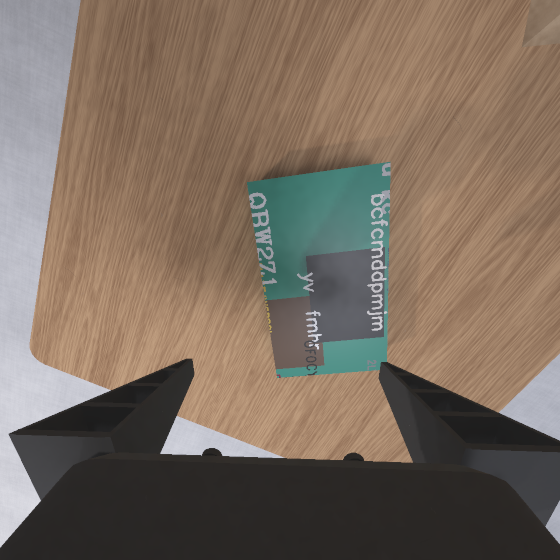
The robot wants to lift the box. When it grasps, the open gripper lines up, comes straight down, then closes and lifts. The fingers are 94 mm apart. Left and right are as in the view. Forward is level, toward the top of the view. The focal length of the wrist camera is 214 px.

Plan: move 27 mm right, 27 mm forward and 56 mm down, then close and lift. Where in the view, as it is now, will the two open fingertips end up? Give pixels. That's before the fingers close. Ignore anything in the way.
(258, 283) and (390, 284)

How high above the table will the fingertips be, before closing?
18 mm

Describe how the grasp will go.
It's held firmly, and lifts cleanly.

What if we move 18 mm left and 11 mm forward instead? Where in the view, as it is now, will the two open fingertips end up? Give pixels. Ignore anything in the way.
(156, 347) and (346, 350)

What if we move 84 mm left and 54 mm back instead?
(66, 439) and (221, 444)

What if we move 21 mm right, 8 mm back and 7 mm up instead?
(231, 391) and (428, 396)
